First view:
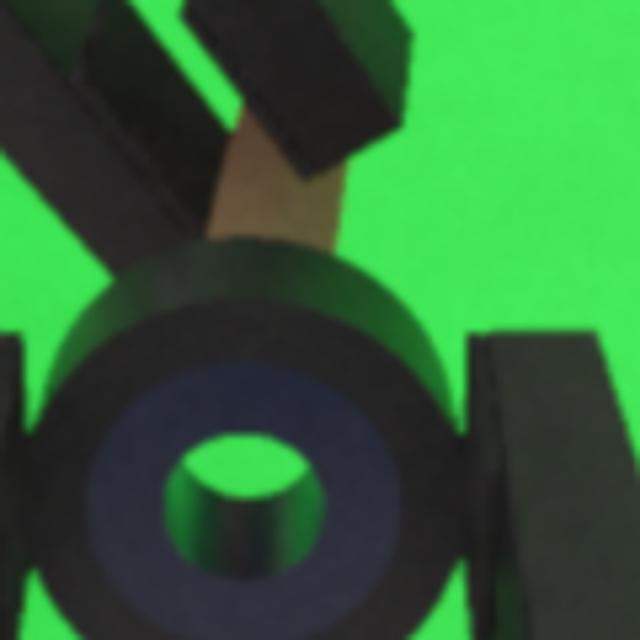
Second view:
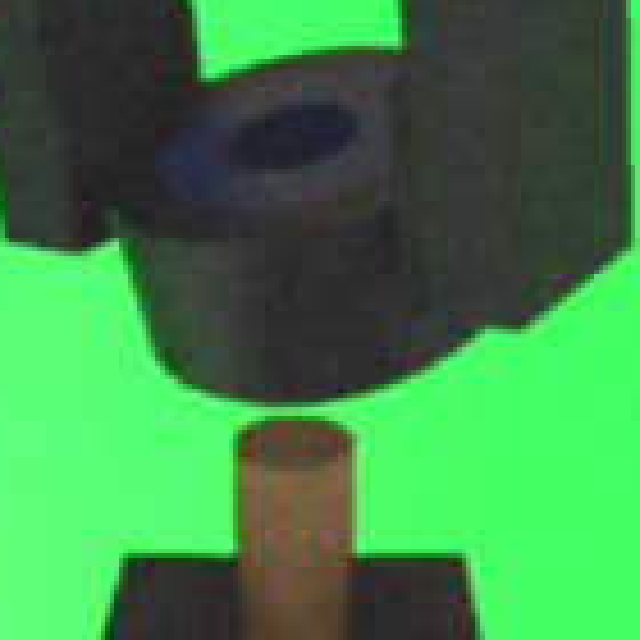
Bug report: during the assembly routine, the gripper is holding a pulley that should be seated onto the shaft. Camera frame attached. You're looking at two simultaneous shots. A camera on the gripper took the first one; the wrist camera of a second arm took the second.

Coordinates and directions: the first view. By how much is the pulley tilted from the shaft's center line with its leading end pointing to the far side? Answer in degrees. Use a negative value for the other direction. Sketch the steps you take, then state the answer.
If it were straight, the pulley would be seen about 36° from end-on
It's seen about 21° from end-on
Its back end leans 36 - 21 = 15° to the near side, so its leading end points to the far side
Final answer: 15
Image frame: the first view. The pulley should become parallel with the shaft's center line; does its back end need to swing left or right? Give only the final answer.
left
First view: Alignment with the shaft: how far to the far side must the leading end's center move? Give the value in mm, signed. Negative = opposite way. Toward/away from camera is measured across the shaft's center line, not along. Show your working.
The first view: leading end at x=247, y=428, shaft at x=262, y=292
The second view: leading end at x=334, y=301, shaft at x=293, y=440
Let g be the gap along the axis, d the offset away from the first view's camera, and s the offset to the right in the first view
s ≈ 0.7 mm
In the first view it looks 9.3 mm out along the axis: 0.54 g + 0.84 d = 9.3
In the second view it looks 10.2 mm out along the axis: 0.89 g + 0.32 d + 0.33 s = 10.2
Solving: g = 9.4 mm, d = 5.0 mm
Final answer: -5.0
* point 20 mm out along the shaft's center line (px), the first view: x=230, y=458
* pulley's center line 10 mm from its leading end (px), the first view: x=244, y=484
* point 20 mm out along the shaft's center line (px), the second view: x=290, y=187
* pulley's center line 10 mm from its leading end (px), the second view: x=304, y=185
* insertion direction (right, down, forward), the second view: [0.00, 0.95, 0.30]
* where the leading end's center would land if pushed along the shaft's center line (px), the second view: x=334, y=415
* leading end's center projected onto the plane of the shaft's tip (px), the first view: x=262, y=353
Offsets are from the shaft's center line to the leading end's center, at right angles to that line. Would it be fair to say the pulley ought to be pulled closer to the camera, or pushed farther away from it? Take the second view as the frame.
pulled
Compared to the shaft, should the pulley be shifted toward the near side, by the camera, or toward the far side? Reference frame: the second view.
Toward the near side, 4.1 mm.
